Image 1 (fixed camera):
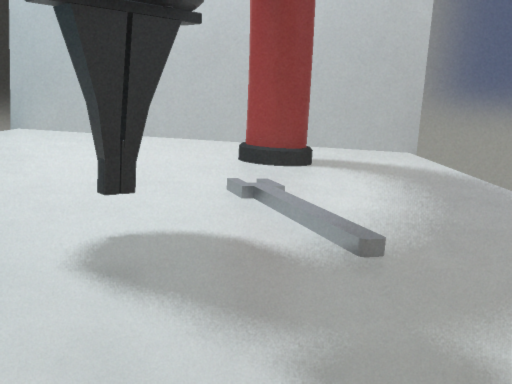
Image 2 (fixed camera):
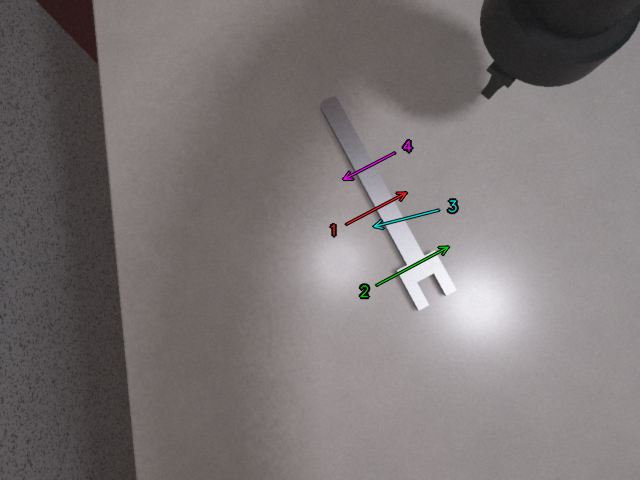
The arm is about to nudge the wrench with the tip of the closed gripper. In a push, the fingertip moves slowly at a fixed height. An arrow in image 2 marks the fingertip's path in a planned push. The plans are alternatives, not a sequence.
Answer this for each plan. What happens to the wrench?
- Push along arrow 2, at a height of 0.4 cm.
It slides, and turns counterclockwise by about 30° (seen from above).
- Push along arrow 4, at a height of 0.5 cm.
It slides, and turns counterclockwise by about 20° (seen from above).
